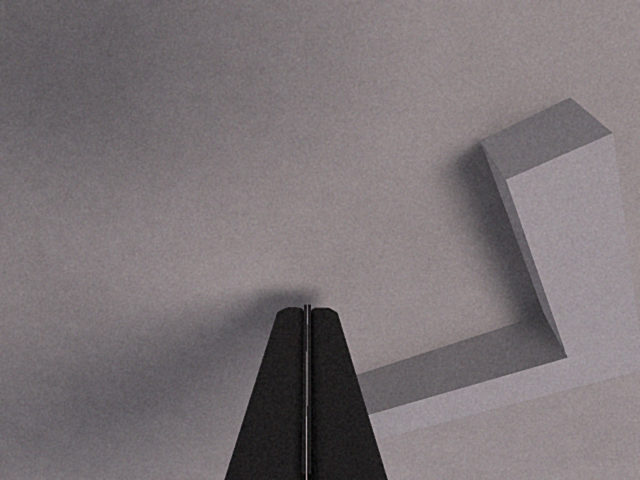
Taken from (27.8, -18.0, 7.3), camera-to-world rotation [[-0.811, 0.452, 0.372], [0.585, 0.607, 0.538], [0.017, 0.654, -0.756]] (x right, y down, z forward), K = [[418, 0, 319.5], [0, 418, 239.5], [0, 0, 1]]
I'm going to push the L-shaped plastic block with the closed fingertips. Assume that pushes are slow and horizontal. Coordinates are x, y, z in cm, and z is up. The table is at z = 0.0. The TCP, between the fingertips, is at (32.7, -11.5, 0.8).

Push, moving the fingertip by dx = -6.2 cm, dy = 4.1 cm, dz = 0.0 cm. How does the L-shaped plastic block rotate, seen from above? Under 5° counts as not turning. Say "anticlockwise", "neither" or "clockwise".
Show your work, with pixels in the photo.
The push goes from (307, 318) to (611, 307).
In the photo, it goes mostly right.
The center of mass is at (515, 326). Projected to the push's height, it's at (517, 331).
The push's line passes above the center of mass.
Pushing right, above the center of mass, turns it clockwise.
Answer: clockwise

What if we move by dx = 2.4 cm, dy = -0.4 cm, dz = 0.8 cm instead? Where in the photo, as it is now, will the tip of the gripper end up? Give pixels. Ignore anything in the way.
(219, 372)

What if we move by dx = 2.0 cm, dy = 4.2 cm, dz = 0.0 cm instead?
(336, 410)
